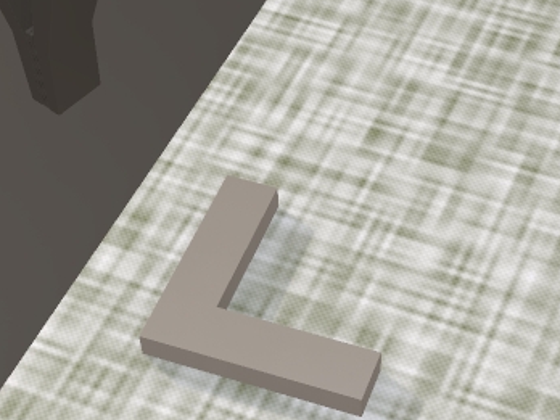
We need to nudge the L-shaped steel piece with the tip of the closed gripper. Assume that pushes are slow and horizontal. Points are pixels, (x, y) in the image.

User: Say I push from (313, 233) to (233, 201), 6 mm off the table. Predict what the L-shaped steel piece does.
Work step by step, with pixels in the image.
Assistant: In the image, it goes mostly left.
The center of mass is at (243, 306).
The push's line passes above the center of mass.
Pushing left, above the center of mass, turns it counterclockwise.
Answer: It slides, and turns counterclockwise by about 20° (seen from above).
